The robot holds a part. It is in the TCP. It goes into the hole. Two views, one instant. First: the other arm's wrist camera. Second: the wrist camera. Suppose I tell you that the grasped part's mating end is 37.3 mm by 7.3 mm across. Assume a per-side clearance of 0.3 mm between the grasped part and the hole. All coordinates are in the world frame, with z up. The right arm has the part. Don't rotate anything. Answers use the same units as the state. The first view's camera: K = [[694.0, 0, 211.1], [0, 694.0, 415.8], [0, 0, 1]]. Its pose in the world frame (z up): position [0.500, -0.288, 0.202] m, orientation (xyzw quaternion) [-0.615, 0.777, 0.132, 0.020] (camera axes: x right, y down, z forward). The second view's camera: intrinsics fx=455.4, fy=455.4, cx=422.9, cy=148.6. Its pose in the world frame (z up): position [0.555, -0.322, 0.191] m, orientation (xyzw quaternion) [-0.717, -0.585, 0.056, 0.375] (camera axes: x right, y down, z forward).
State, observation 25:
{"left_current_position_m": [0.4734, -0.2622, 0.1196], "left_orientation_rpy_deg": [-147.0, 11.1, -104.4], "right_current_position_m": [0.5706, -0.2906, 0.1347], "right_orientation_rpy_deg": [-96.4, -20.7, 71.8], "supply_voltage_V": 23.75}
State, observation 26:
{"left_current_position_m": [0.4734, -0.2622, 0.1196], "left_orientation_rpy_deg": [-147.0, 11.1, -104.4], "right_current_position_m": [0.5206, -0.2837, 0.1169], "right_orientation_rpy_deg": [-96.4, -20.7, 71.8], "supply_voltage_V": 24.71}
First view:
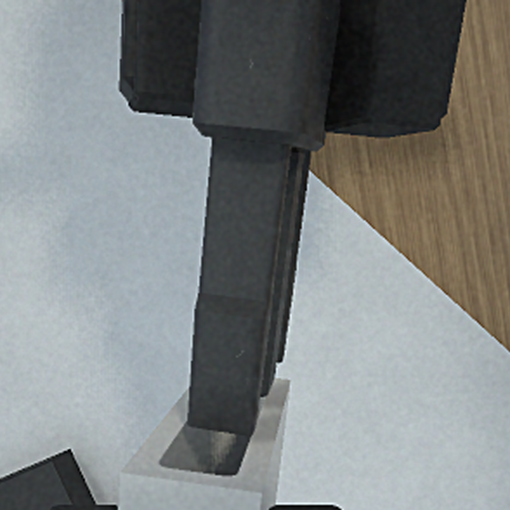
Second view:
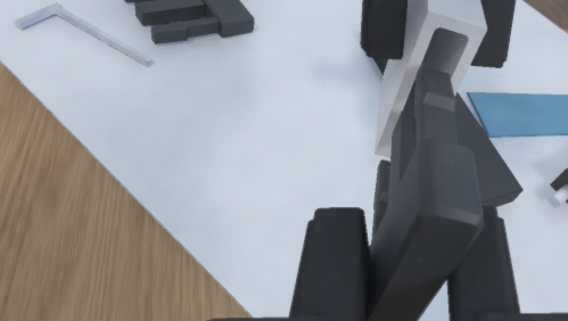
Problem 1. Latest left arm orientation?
[-147.0, 11.1, -104.4]
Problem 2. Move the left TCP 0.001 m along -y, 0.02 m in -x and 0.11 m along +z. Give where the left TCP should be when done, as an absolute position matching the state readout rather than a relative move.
[0.4534, -0.2632, 0.2296]
